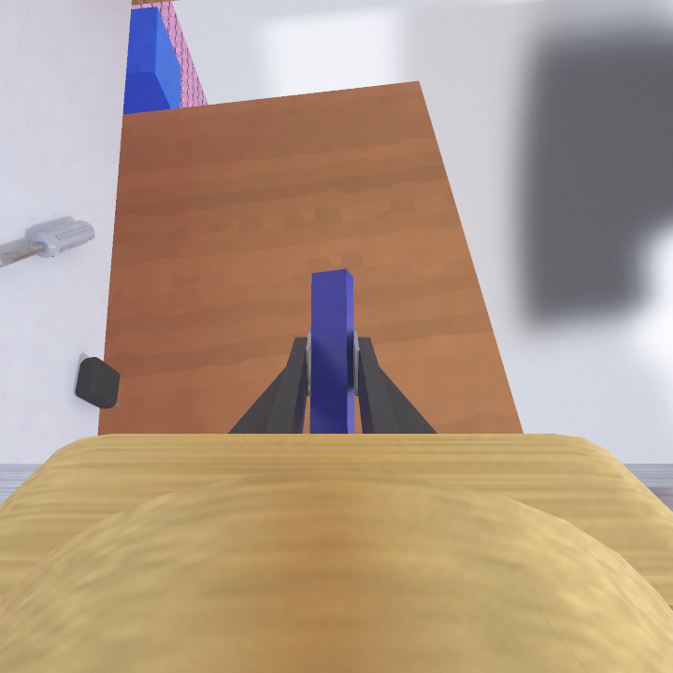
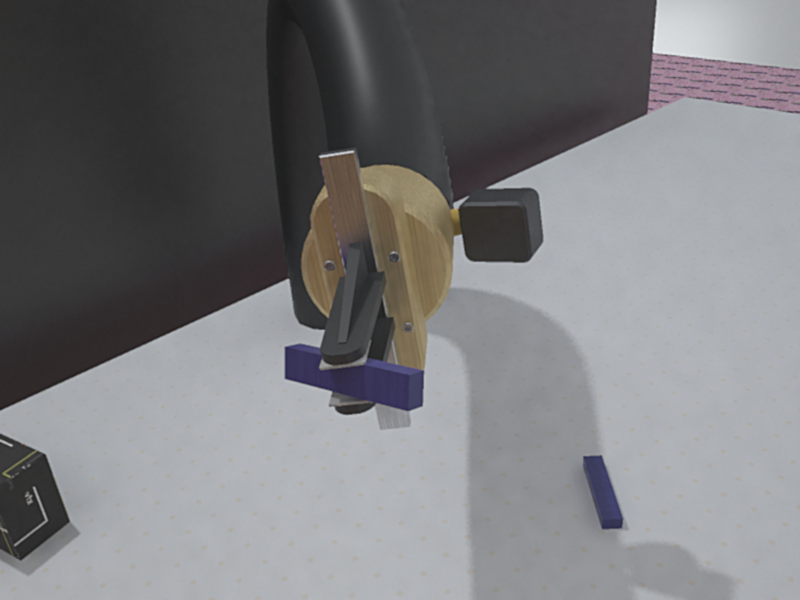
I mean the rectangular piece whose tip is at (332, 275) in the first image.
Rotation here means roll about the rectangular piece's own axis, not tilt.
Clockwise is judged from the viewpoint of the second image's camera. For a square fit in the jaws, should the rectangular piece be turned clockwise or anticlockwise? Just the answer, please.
Anticlockwise
